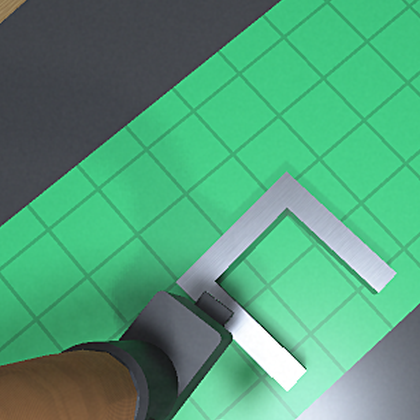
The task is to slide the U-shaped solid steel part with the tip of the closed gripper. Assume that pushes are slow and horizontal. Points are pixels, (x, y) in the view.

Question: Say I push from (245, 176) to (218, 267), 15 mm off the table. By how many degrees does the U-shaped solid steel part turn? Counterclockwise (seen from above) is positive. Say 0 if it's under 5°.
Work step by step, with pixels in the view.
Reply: In the view, it goes mostly down.
The center of mass is at (276, 268).
The push's line passes left of the center of mass.
Pushing down, left of the center of mass, turns it counterclockwise.
Answer: 12
